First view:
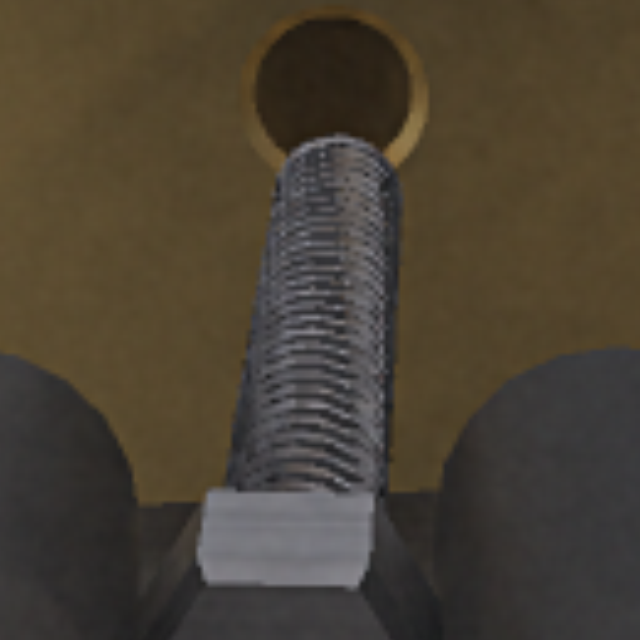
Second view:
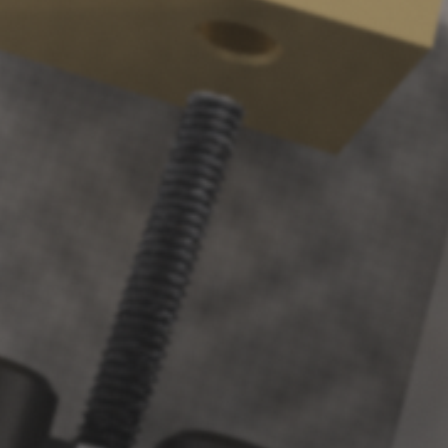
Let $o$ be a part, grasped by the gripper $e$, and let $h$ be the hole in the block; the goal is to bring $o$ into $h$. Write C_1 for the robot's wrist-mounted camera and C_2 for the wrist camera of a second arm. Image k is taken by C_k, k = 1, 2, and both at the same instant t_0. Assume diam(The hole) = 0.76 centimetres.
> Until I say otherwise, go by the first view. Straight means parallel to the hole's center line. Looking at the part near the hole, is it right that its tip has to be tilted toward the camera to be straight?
No
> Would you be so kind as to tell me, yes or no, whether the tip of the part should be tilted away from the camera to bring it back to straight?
Yes
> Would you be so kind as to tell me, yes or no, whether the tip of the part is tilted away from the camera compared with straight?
No
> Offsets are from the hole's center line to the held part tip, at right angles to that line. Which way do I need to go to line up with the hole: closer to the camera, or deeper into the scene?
Closer to the camera.
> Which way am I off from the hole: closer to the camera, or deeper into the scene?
Deeper into the scene.
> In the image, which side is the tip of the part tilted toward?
Right
